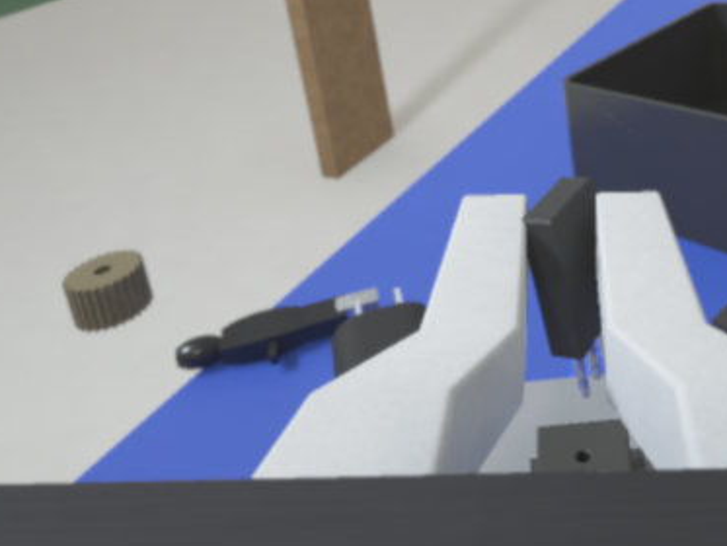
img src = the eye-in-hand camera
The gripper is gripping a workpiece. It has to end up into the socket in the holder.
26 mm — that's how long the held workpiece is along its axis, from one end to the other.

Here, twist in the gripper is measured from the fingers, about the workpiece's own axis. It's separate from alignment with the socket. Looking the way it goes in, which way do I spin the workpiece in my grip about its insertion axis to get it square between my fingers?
Counterclockwise
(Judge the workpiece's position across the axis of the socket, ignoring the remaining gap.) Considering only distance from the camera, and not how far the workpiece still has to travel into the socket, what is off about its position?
It is too far from the camera
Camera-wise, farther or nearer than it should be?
Farther
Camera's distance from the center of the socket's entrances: 13.0 cm
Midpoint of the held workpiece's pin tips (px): (597, 376)
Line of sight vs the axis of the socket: 45°
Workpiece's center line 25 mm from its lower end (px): (557, 204)
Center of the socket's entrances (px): (584, 476)
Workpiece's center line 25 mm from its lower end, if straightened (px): (576, 207)
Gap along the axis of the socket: 13 mm
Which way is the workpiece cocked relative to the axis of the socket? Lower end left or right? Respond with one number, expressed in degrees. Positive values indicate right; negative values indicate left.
+5
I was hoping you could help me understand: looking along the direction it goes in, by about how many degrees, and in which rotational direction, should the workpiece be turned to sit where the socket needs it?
27° counterclockwise
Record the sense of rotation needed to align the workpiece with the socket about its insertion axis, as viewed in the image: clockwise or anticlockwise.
anticlockwise
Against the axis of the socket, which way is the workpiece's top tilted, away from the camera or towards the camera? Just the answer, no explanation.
Away
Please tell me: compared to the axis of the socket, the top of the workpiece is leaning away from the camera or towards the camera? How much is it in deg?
Away, 3°
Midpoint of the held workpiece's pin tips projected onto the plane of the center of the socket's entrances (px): (606, 459)
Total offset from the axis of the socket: 4 mm
